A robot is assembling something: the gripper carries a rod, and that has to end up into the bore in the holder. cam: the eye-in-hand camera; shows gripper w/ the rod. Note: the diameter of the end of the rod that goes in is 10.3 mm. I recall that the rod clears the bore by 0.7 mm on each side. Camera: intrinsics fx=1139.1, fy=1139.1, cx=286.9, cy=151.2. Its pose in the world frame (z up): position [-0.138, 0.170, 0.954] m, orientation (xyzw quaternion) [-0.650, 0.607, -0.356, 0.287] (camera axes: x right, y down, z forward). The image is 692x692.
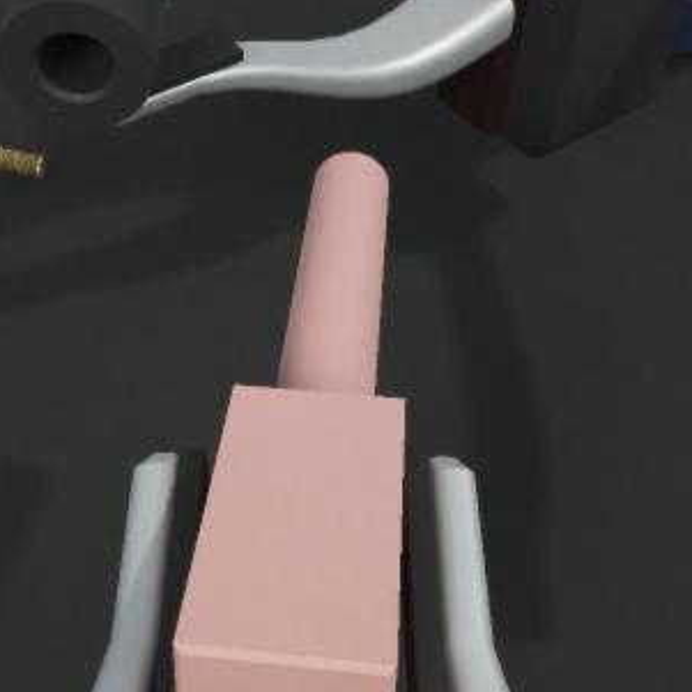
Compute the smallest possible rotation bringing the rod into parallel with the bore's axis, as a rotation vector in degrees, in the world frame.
[-1, -12, 7]
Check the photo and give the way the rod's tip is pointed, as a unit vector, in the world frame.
[0.99, -0.12, -0.13]
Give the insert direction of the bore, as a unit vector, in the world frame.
[1.00, 0.00, 0.08]
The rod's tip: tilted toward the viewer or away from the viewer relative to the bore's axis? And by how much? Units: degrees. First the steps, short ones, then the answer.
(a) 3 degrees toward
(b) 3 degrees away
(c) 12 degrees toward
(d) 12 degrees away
If it were straight, the rod would be seen about 42° from end-on
It's seen about 30° from end-on
Its rear end leans 42 - 30 = 12° toward the viewer, so its tip points away from the viewer
Final answer: d
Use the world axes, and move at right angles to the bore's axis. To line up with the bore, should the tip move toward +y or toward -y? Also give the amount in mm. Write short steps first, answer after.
Move to the right ≈ -41.9 mm, along [0.00, -1.00, -0.02]
Move away from the viewer ≈ 3.5 mm, along [0.08, 0.02, -1.00]
y: -41.9 × -1.0 + 3.5 × 0.02 = 42.0 mm
Final answer: 42.0 mm +y
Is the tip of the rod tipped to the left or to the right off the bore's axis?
right
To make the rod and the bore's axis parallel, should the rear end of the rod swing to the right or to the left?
right
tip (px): [351, 185]
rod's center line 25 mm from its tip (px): [338, 287]
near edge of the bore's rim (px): [75, 37]
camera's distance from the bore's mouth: 17.9 cm
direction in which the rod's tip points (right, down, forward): [0.11, -0.46, 0.88]
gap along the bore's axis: 23.7 mm
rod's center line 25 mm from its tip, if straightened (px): [356, 322]
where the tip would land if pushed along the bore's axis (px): [347, 82]
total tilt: 14 degrees
